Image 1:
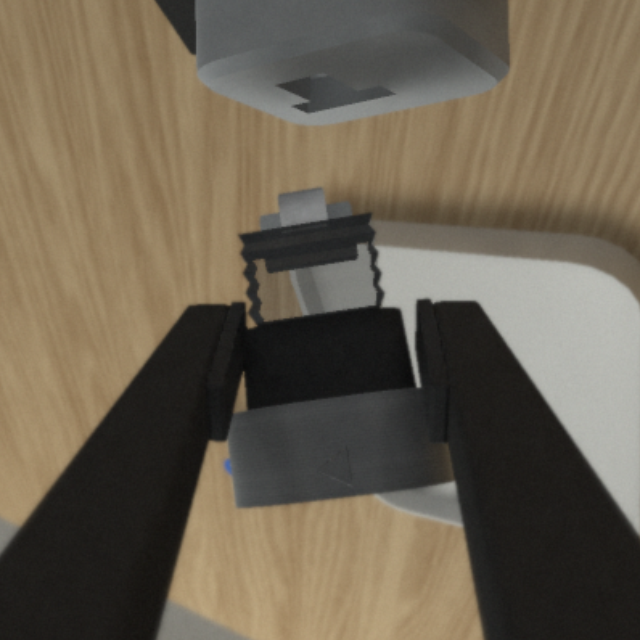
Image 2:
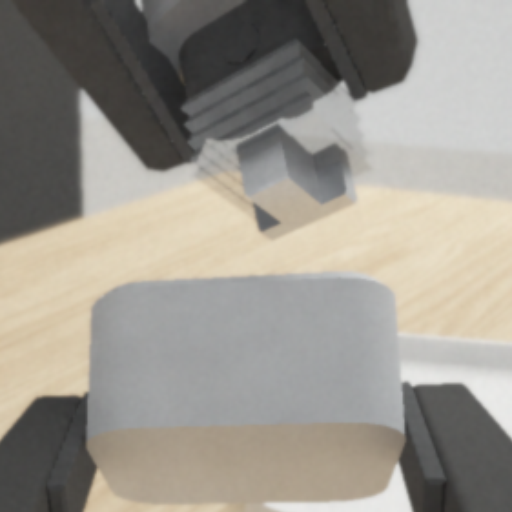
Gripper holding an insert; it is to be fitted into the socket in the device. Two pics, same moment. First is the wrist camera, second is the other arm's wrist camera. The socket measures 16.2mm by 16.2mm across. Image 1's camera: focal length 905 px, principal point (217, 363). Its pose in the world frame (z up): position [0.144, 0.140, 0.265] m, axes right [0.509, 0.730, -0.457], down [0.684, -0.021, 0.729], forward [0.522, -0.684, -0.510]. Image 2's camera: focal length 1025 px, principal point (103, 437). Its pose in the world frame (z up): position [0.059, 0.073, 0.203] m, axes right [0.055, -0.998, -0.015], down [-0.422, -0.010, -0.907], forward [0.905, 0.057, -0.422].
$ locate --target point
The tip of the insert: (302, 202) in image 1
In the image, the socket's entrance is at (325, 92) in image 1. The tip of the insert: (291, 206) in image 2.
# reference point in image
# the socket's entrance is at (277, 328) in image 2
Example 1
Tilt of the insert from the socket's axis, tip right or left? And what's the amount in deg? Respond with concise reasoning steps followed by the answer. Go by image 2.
Tip at (291, 206)
30 mm back along its center line: (255, 34)
If it were straight, that would be at (285, 32)
The difference has a component of 29.5 px left
At about 6.72 px/mm, that's 29.5 / 6.72 = 4.4 mm
Its tail end leans asin(4.4 / 30) = 8° that way, so its tip points right
Answer: right, 8°

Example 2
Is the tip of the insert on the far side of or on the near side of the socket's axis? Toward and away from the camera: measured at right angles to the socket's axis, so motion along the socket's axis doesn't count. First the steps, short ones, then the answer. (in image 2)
Image 2: tip at (291, 206), socket at (277, 328)
Image 1: tip at (302, 202), socket at (325, 92)
Let g be the gap along the axis, d the offset away from image 2's camera, and s the offset to the right in image 2
s ≈ 2.5 mm
In image 2 it looks 17.3 mm out along the axis: 0.91 g - 0.41 d = 17.3
In image 1 it looks 16.0 mm out along the axis: 0.96 g + 0.26 d + 0.14 s = 16.0
Solving: g = 17.3 mm, d = -3.8 mm
Answer: near side

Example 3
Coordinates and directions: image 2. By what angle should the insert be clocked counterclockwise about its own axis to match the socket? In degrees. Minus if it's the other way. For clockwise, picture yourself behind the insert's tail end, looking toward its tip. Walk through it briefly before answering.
Across its tip, its midline runs from (249, 225) to (335, 185)
Matched to the socket, that would run from (243, 215) to (339, 196)
So it's rolled about 28° clockwise
Answer: 28

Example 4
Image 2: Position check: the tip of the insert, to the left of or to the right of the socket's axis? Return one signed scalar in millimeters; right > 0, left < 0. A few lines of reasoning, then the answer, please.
Tip at (291, 206), socket at (277, 328)
Gap along the axis ≈ 17.4 mm
Pushed straight in, it lands at (295, 317)
Its miss has a component of 18.0 px right
Scale that way ≈ 7.33 px/mm
Offset = 18.0 / 7.33 = 2.5 mm
Answer: 2.5
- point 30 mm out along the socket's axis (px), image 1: (329, 285)
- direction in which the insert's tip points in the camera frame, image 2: [0.12, 0.94, -0.32]
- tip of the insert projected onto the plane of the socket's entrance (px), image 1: (300, 90)
